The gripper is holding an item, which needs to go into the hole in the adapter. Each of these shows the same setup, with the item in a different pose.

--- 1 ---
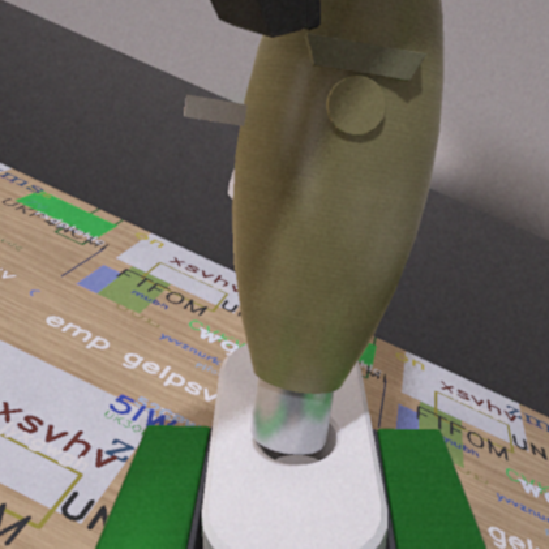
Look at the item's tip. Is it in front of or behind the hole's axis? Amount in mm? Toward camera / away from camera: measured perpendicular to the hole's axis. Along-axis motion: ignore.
In front, 2.7 mm
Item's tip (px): [287, 436]
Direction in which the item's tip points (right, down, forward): [-0.16, 0.98, 0.08]

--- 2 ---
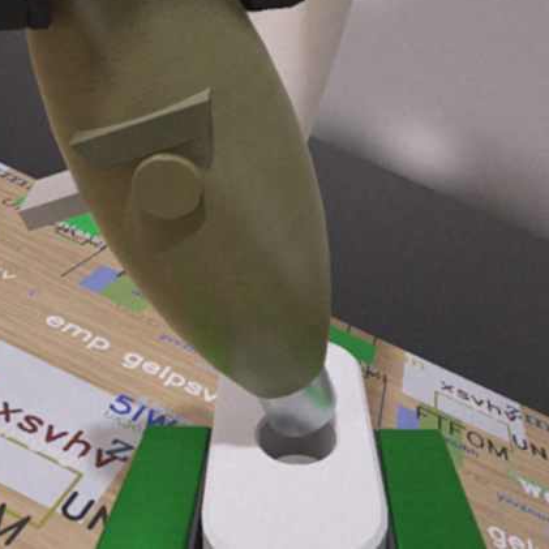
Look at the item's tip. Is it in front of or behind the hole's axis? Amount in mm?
Behind, 2.0 mm
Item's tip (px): [303, 407]
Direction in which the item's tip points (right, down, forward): [0.31, 0.83, 0.47]

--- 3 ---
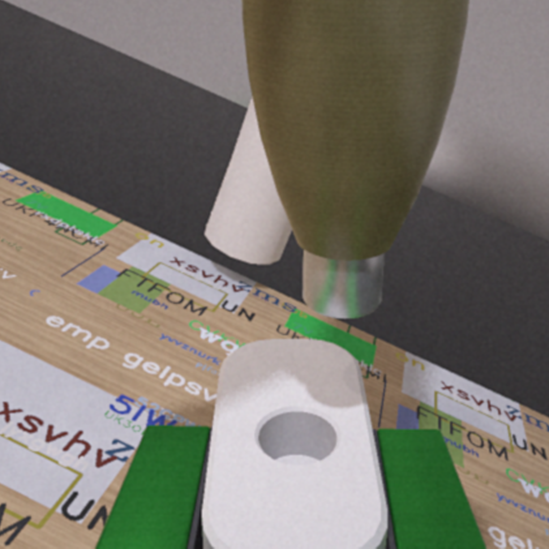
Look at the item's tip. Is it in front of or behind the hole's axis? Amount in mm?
Behind, 2.8 mm
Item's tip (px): [341, 299]
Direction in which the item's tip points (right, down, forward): [-0.01, 0.94, 0.35]
